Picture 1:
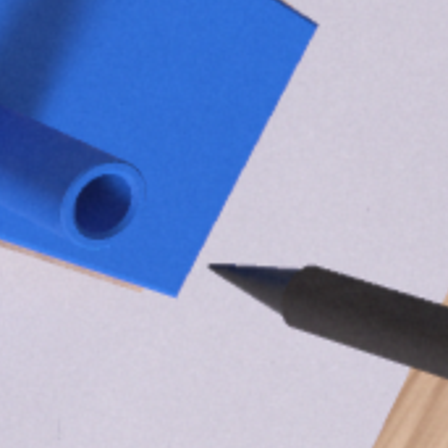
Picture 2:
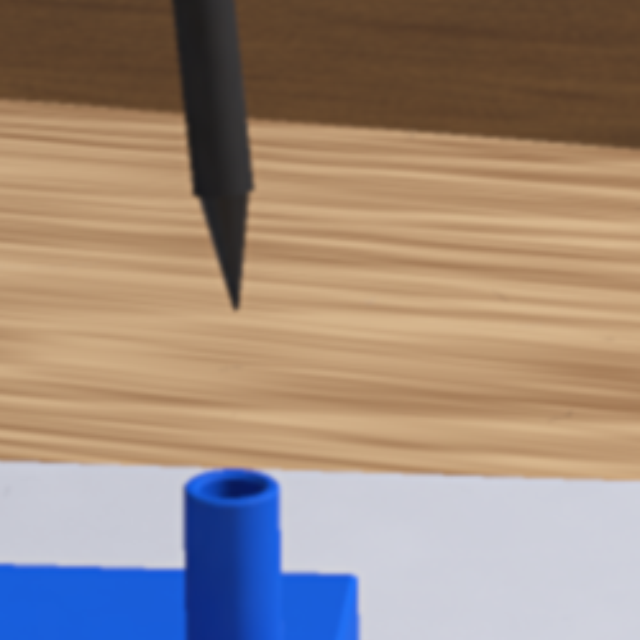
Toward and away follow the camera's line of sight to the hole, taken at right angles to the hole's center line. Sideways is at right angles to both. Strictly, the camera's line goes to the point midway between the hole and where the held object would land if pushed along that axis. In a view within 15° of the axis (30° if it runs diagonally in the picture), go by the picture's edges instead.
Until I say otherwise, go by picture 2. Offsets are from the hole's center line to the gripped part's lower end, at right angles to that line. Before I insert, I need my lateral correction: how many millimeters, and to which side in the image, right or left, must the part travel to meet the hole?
1.1 mm, left

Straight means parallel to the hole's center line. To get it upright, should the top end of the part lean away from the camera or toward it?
toward

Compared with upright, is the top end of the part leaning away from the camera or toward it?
away

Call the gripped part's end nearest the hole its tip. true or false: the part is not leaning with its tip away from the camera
true

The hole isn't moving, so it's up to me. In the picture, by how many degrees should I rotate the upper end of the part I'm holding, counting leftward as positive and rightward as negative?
-5°

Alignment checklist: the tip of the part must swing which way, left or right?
left

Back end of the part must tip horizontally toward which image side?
Right

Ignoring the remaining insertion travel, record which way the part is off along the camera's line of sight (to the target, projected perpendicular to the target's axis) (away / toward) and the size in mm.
Toward, 0.7 mm

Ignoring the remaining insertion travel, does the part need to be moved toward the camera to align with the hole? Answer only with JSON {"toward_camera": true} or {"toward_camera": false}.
{"toward_camera": false}

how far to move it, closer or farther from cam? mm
farther, 0.7 mm
